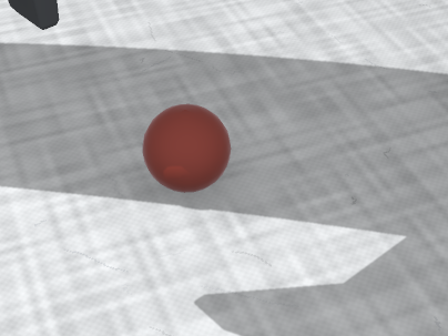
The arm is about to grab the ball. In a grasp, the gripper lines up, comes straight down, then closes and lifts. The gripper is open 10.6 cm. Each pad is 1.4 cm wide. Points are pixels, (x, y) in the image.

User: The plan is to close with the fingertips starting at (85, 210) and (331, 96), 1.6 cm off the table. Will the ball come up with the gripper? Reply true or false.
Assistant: true
